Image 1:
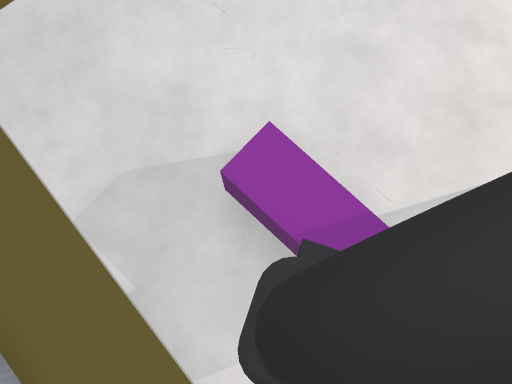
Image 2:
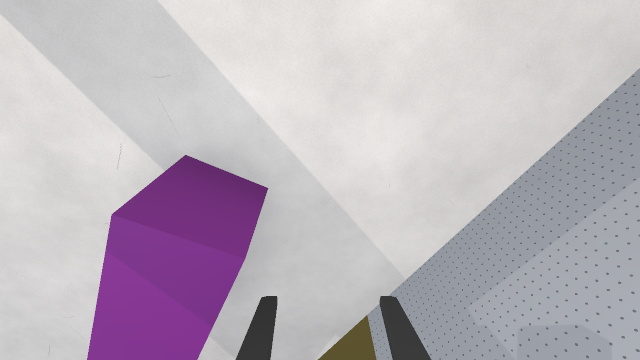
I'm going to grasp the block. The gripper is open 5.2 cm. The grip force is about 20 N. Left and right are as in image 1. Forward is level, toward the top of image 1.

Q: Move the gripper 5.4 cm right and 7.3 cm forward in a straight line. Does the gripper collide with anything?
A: Yes.
